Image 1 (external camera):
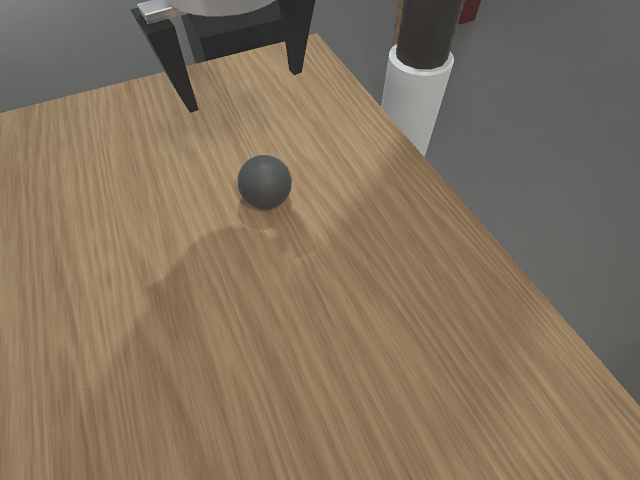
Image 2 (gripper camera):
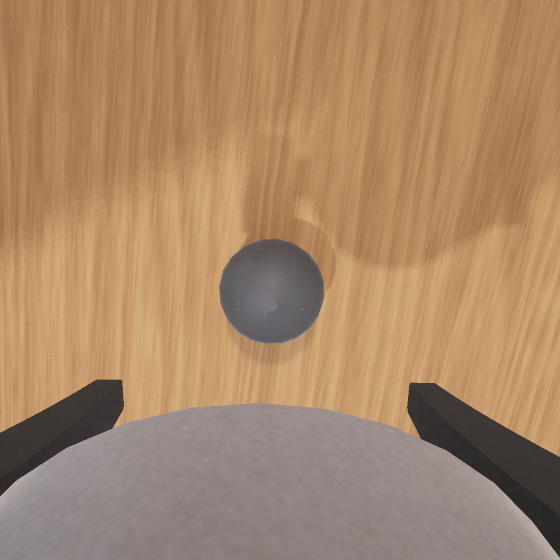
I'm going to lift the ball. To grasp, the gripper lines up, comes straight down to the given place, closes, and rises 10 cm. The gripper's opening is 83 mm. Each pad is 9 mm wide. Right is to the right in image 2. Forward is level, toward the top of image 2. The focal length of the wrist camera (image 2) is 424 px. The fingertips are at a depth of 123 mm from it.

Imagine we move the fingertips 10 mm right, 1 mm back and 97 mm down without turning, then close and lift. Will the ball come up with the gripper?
Yes

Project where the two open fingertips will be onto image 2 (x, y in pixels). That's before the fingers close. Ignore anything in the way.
(208, 303) and (369, 305)

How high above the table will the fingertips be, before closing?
35 mm

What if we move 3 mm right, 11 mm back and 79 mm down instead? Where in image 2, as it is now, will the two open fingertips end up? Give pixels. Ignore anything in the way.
(189, 333) and (362, 335)

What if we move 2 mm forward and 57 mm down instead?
(169, 322) and (366, 324)
